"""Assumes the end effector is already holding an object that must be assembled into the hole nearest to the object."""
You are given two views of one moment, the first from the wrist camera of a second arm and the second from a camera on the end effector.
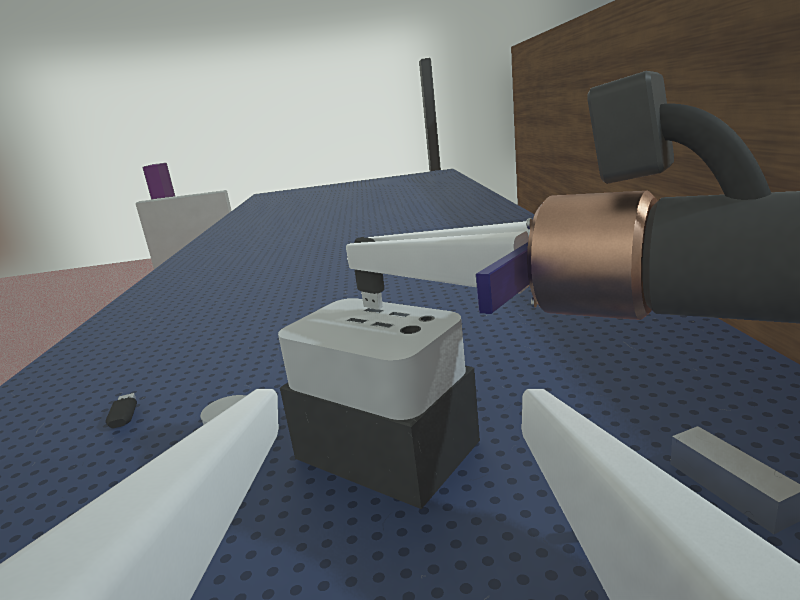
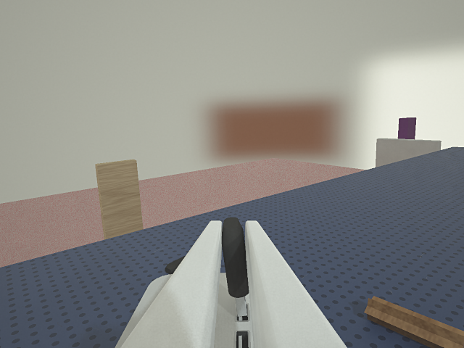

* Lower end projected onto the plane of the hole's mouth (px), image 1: (373, 310)

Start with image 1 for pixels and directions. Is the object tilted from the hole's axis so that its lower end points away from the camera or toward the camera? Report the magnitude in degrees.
6.3° away

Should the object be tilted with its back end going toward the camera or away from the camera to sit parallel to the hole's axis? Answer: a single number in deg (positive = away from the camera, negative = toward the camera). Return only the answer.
6.3
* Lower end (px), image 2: (241, 307)
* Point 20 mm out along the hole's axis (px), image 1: (369, 280)
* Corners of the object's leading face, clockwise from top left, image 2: (237, 299), (246, 298), (247, 315), (237, 316)
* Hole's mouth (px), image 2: (242, 311)
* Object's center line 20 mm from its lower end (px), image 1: (369, 277)
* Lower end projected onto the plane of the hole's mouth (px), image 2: (242, 312)
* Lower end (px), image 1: (373, 306)
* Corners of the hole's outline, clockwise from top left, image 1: (363, 310), (368, 308), (384, 310), (379, 313)
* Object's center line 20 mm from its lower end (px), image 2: (237, 270)
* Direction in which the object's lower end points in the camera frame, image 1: [0.09, 0.89, 0.44]
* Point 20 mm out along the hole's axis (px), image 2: (240, 273)
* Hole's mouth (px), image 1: (373, 310)
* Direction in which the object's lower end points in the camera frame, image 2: [0.12, 0.96, 0.25]
